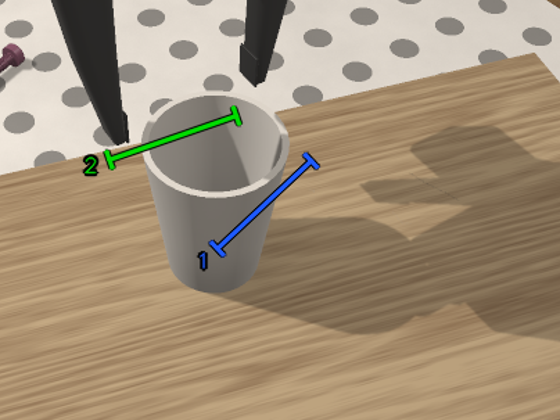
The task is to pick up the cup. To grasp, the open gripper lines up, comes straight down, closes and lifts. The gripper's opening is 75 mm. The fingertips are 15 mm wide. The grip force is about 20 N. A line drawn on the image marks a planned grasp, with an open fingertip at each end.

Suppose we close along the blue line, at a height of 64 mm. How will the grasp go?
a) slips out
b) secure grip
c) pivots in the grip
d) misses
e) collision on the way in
a
